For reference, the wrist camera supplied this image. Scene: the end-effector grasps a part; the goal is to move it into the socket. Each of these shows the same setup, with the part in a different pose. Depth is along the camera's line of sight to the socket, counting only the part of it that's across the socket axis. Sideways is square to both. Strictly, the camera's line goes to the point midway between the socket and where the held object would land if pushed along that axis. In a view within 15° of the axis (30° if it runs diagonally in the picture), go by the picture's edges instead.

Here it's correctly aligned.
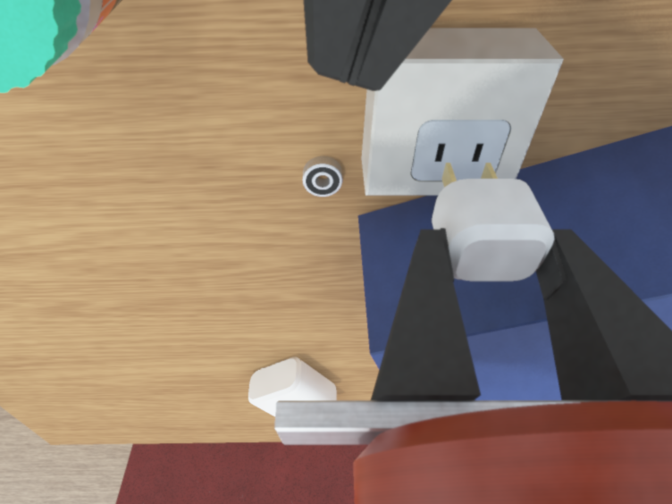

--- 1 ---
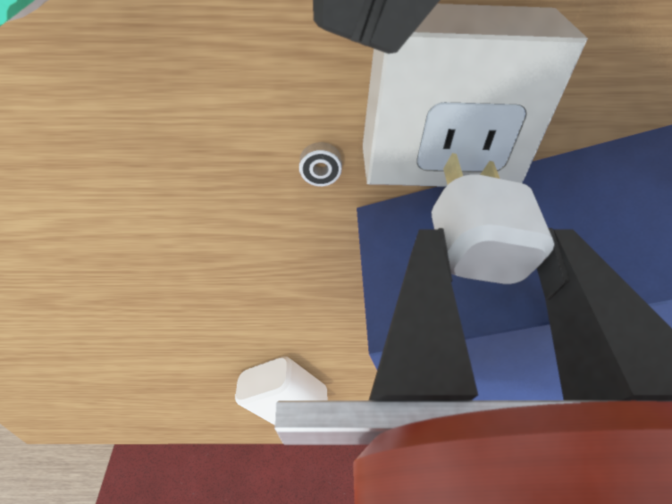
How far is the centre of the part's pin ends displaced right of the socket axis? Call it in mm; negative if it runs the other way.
-3.0
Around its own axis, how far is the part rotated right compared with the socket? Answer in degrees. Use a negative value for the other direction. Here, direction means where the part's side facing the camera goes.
11
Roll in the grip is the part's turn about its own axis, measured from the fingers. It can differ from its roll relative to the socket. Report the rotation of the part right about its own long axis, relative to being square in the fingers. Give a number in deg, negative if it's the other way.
13
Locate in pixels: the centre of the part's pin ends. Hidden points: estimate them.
(468, 164)
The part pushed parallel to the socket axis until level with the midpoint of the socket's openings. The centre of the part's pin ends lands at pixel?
(465, 156)
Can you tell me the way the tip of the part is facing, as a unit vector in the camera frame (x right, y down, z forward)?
[0.01, -0.79, 0.62]

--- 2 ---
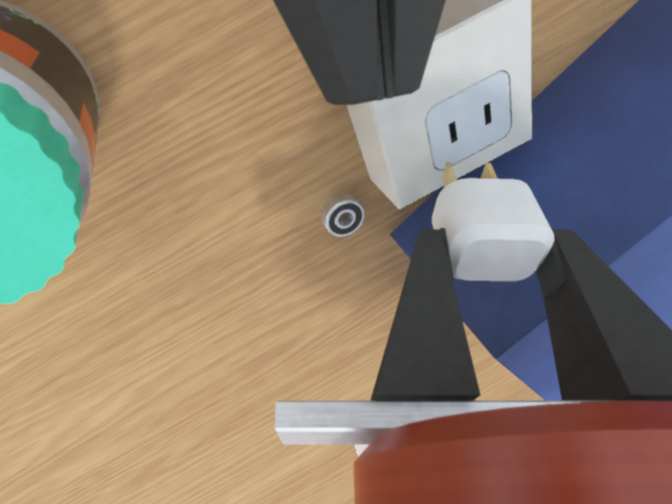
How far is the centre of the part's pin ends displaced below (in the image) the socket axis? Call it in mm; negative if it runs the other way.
12.5
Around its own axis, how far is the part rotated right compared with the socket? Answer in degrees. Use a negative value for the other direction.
20
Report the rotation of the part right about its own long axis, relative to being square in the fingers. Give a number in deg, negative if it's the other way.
1
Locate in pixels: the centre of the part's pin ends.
(465, 170)
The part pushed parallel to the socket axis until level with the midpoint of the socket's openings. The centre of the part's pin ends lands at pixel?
(452, 160)
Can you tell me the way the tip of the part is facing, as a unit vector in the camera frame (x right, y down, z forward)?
[0.00, -0.74, 0.68]

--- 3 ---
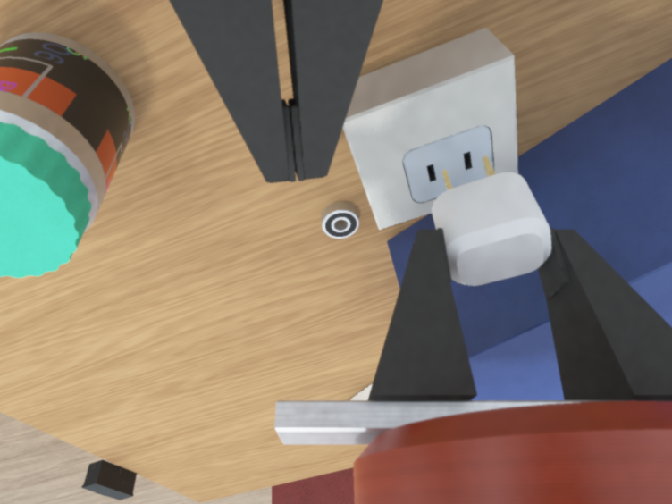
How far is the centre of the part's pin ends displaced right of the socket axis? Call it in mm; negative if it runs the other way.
3.9
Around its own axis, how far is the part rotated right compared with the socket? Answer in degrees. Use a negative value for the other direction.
-4
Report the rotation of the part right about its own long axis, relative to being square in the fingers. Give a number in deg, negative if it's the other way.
-24
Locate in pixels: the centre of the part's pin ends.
(465, 170)
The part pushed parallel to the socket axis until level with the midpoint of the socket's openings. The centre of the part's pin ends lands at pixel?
(456, 153)
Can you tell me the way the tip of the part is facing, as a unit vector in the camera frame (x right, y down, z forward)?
[0.00, -0.74, 0.68]

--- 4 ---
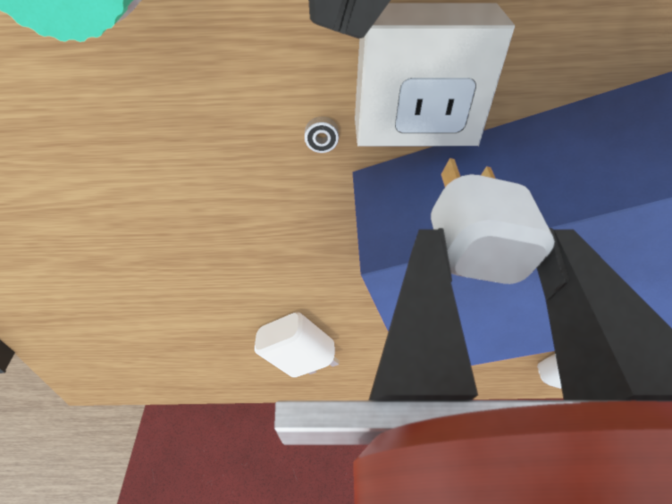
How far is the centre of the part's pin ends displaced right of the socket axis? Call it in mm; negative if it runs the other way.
2.6
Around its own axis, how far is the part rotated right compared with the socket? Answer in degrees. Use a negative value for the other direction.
14
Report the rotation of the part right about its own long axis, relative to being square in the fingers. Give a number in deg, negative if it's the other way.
14
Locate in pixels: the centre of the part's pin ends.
(465, 170)
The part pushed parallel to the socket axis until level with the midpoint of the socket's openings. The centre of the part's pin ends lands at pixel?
(437, 96)
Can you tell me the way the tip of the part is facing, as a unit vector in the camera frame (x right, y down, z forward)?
[0.00, -0.74, 0.68]

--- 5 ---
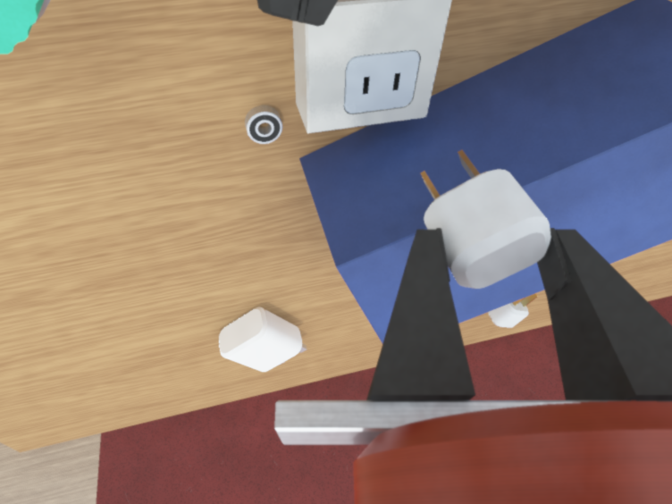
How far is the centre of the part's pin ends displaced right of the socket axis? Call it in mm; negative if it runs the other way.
2.2
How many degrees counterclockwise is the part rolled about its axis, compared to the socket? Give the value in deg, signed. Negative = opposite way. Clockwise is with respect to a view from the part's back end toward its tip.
29
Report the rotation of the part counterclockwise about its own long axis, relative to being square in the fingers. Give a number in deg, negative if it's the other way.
28
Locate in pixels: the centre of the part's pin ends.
(442, 167)
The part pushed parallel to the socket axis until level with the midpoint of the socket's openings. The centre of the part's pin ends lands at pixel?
(386, 80)
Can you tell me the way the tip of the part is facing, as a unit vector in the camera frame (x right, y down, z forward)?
[-0.24, -0.76, 0.61]

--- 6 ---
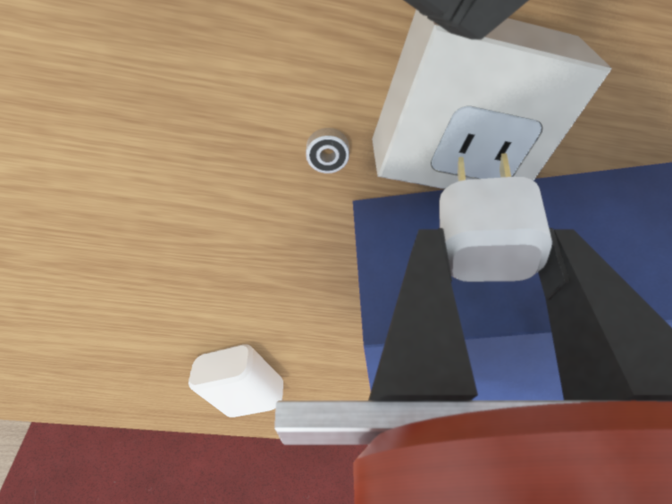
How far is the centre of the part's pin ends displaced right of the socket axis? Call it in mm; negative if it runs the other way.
-2.7
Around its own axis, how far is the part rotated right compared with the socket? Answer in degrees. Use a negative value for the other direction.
-24
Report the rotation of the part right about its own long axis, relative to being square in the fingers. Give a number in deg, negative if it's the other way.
-12
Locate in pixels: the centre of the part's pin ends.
(481, 162)
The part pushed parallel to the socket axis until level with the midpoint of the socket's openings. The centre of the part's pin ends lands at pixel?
(476, 151)
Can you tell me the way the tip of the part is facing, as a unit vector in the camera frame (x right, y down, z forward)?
[0.12, -0.80, 0.59]

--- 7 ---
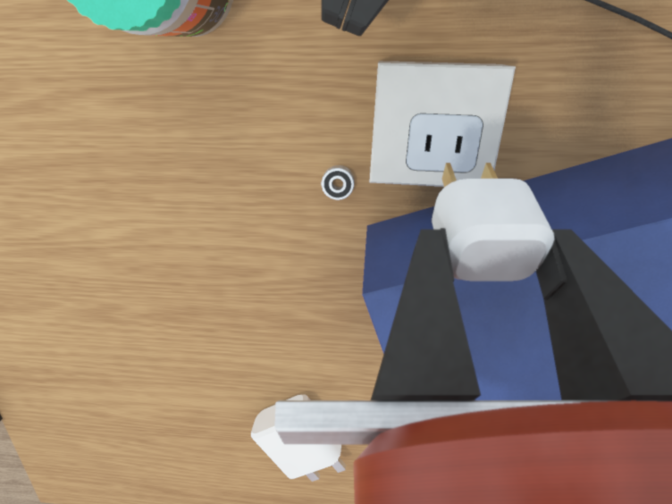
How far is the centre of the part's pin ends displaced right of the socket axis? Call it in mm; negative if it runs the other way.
0.4
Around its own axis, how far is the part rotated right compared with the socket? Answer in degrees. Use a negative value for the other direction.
0
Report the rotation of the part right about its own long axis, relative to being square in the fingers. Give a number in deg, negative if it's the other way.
0
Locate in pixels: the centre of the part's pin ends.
(465, 170)
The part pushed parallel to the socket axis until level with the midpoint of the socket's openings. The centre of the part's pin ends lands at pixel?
(444, 139)
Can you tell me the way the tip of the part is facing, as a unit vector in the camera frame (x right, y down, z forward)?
[0.00, -0.74, 0.68]
